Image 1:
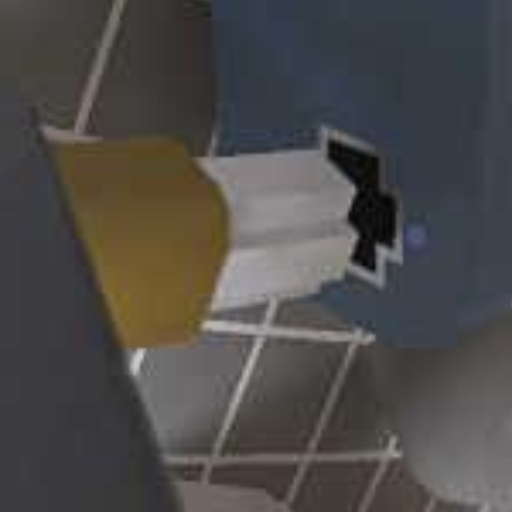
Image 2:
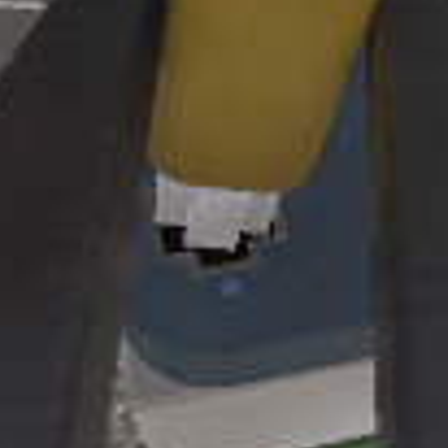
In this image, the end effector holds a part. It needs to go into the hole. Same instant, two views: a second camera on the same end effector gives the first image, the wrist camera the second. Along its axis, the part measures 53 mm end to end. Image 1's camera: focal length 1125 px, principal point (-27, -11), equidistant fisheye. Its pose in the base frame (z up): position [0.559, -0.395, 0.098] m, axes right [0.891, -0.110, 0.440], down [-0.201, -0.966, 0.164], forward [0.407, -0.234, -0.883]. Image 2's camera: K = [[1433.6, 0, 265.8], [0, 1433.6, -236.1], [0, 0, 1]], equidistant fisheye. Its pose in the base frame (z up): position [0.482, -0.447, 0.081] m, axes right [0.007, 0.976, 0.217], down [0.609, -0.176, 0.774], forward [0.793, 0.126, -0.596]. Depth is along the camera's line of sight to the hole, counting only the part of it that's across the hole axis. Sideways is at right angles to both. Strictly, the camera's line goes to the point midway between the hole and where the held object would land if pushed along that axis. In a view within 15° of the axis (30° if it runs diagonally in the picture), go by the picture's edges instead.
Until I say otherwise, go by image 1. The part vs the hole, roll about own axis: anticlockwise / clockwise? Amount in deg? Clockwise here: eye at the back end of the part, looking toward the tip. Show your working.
Across its tip, its midline runs from (301, 271) to (338, 167)
Matched to the hole, that would run from (309, 279) to (328, 161)
So it's rolled about 14° clockwise
=> Clockwise, 14 degrees
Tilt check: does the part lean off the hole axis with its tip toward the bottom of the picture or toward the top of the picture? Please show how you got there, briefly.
Tip at (319, 221)
20 mm back along its center line: (128, 245)
If it were straight, that would be at (139, 294)
The difference has a component of 50.3 px toward the top of the picture
At about 11.99 px/mm, that's 50.3 / 11.99 = 4.2 mm
Its back end leans asin(4.2 / 20) = 12° that way, so its tip points toward the bottom of the picture
=> Down
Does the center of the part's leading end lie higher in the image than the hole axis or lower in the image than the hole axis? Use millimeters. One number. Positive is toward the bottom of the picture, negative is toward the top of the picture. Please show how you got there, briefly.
Tip at (319, 221), hole at (352, 205)
Gap along the axis ≈ 4.3 mm
Pushed straight in, it lands at (352, 206)
Its miss has a component of 1.0 px toward the bottom of the picture
Scale that way ≈ 10.58 px/mm
Offset = 1.0 / 10.58 = 0.1 mm
=> 0.1
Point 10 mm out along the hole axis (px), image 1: (272, 240)
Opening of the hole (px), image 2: (214, 214)
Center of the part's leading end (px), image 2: (211, 201)
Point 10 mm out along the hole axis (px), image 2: (210, 181)
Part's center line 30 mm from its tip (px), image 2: (254, 41)
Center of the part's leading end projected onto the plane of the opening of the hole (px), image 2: (213, 214)
